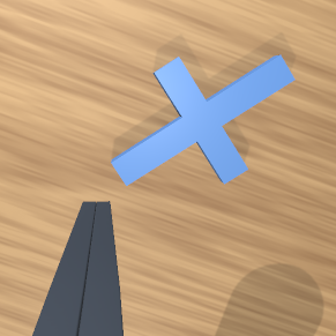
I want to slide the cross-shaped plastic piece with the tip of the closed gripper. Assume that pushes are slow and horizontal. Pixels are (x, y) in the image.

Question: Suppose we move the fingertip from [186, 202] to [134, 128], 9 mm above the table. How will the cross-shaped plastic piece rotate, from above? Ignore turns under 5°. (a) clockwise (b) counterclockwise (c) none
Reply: a
